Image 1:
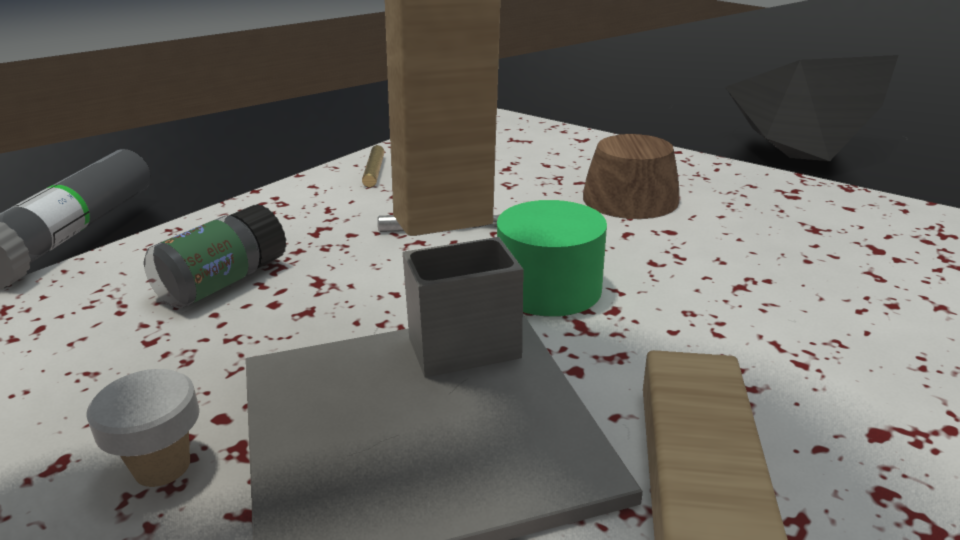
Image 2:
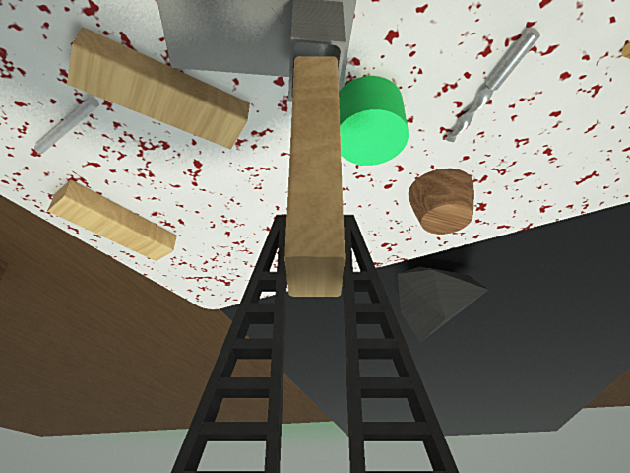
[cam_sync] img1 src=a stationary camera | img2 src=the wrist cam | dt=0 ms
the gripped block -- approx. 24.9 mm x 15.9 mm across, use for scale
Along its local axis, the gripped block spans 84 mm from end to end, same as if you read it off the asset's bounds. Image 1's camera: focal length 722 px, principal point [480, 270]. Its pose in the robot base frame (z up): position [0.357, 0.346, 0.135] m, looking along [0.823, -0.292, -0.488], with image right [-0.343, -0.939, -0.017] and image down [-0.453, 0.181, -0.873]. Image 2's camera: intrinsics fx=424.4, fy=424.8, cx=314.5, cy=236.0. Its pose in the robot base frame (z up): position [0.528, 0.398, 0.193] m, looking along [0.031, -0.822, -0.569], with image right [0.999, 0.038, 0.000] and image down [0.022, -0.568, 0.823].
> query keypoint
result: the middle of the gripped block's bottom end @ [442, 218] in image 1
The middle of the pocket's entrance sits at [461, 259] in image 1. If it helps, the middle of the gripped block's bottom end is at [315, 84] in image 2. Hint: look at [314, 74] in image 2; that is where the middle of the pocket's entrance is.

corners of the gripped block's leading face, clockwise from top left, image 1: [391, 213], [473, 202], [495, 223], [408, 237]
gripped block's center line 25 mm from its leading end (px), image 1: [442, 131]
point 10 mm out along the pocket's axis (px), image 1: [460, 228]
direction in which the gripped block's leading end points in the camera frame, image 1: [-0.02, 0.88, 0.48]
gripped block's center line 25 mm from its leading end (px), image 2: [315, 130]
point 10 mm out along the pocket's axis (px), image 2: [314, 89]
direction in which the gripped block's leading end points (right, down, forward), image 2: [0.00, -0.84, 0.54]
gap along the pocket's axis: 13.7 mm
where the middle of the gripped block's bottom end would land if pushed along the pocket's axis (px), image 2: [315, 64]
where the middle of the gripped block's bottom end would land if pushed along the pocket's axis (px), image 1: [444, 262]

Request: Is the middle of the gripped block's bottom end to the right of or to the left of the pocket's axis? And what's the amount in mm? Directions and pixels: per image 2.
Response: 0.4 mm right

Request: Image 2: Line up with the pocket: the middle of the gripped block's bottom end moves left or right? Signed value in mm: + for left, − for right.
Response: 0.4

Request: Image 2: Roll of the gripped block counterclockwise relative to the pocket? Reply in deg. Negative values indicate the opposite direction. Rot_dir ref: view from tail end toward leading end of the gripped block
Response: 5

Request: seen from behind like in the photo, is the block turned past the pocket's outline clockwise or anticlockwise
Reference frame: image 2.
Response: anticlockwise

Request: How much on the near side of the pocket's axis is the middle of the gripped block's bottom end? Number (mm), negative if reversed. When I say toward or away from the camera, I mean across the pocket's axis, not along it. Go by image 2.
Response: 4.9

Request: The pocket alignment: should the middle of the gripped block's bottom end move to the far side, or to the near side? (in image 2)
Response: far side

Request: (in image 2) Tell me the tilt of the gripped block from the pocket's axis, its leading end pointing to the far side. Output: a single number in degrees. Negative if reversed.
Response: -2

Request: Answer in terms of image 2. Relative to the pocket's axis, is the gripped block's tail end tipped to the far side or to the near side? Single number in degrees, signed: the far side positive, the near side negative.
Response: 2
